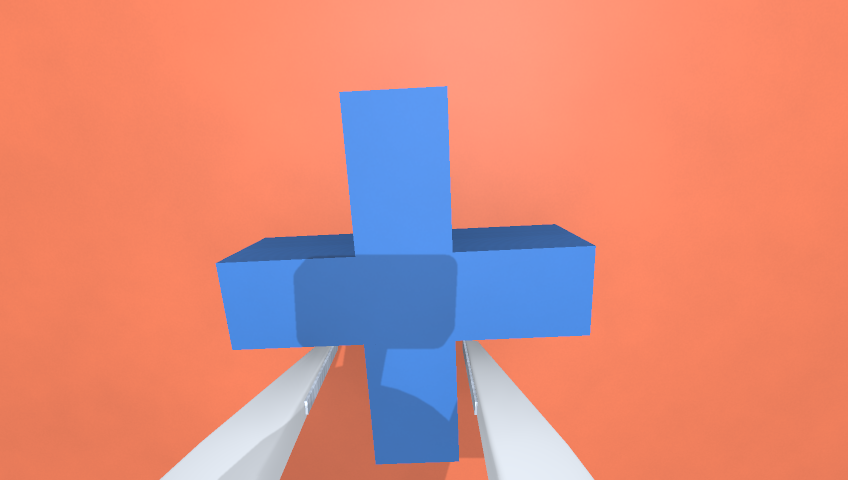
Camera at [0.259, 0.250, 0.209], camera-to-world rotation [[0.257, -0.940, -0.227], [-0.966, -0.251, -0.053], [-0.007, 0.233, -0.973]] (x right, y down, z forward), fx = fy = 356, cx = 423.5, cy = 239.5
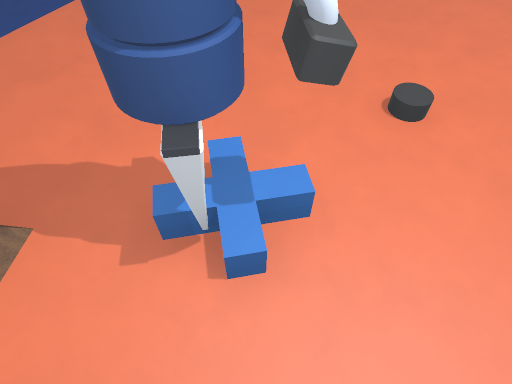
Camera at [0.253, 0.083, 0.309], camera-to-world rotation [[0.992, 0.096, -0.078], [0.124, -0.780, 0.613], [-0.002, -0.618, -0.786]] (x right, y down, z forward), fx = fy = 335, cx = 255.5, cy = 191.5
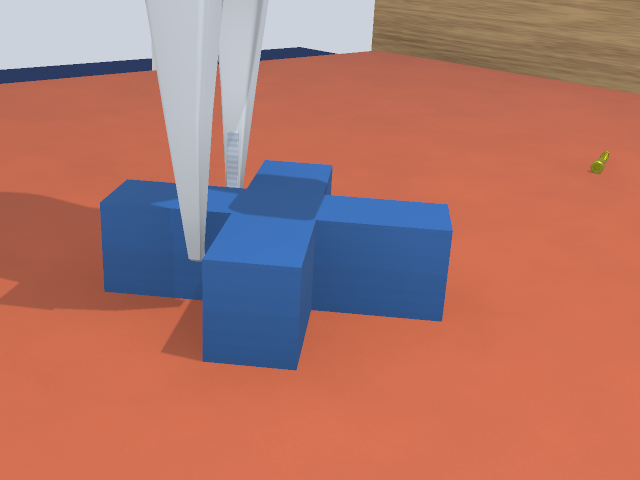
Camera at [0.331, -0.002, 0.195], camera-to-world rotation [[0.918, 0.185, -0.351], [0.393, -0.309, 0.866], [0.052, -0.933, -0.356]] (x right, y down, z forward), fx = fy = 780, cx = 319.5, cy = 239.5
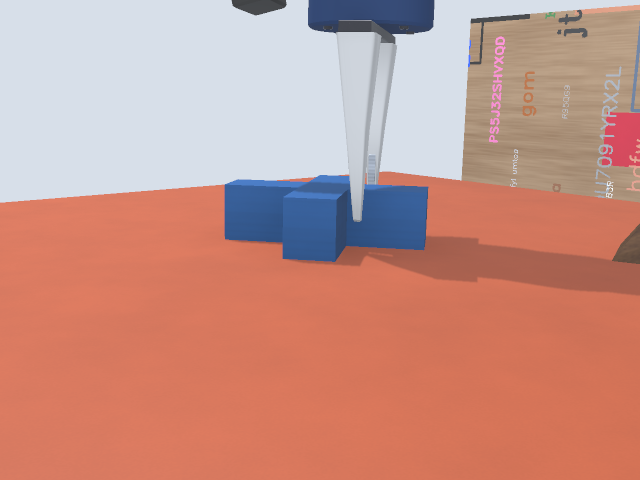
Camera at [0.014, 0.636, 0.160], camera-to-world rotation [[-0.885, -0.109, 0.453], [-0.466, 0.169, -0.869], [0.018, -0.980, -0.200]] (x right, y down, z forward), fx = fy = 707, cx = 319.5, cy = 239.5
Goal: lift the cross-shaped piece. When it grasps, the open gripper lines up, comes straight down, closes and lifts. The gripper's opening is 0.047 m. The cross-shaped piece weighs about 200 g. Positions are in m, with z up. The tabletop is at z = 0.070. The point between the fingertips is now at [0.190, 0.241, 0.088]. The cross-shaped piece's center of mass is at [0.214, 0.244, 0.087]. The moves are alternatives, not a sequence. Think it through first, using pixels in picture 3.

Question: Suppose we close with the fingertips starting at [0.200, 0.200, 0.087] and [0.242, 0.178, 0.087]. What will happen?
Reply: Open fingertips: [180, 281] and [262, 337]
Their height above the table: 0.017 m
Way in: clear.
The fingers overlap it by 0.017 m from their tips.
They only catch its edge, so the first finger pushes it aside.
Answer: A finger catches its edge, and pushes it aside.

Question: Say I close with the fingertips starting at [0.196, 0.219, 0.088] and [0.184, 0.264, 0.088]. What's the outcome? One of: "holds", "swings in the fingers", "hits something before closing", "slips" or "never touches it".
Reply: Open fingertips: [198, 257] and [231, 215]
Their height above the table: 0.018 m
Way in: clear.
The fingers overlap it by 0.016 m from their tips.
Width at the pads: 0.029 m
Once gripped, the pads press on it head-on.
Weight: about 200 g
Center of mass: [278, 247], 0.025 m horizontally from the middle of where it's gripped
The pads can hold that.
Answer: holds

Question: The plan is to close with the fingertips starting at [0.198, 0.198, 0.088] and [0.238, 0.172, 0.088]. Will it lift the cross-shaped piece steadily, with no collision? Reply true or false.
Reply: Open fingertips: [172, 280] and [240, 340]
Their height above the table: 0.018 m
Way in: clear.
The fingers overlap it by 0.017 m from their tips.
They meet a corner or a slope.
That's too steep for friction to hold.
Answer: false
